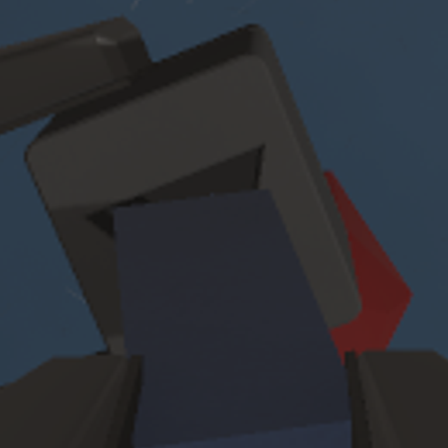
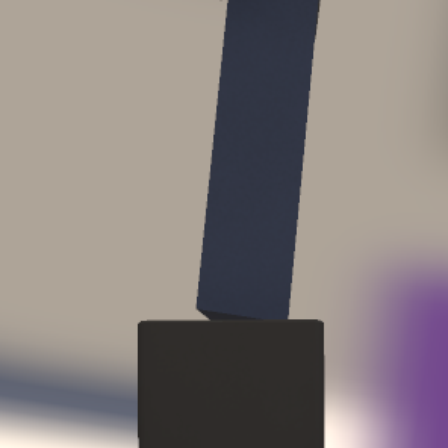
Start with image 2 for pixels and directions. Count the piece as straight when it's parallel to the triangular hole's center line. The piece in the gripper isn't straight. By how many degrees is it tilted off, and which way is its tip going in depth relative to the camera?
3.6°, tip toward the camera
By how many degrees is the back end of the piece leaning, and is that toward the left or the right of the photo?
6.0°, toward the right.
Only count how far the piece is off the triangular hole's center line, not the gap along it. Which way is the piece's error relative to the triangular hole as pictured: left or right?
Right
